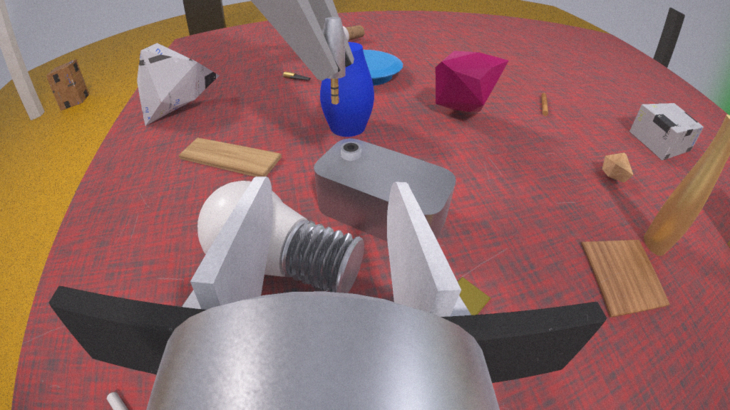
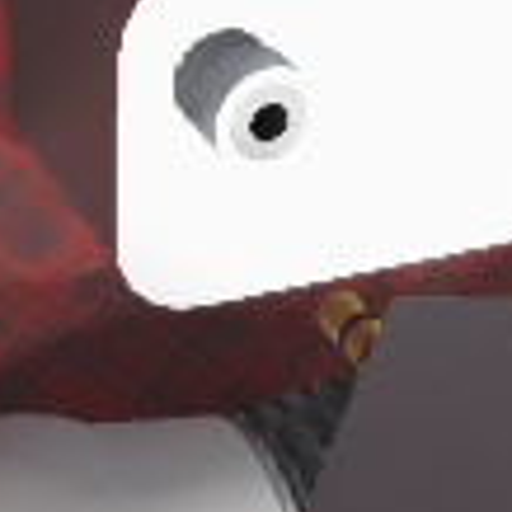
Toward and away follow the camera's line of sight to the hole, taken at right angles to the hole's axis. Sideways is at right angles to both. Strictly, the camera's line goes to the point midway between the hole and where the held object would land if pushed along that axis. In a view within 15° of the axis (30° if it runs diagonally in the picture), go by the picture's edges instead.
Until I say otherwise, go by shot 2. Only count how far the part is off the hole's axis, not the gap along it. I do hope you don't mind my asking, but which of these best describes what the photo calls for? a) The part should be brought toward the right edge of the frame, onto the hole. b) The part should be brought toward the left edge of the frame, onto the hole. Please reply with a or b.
a
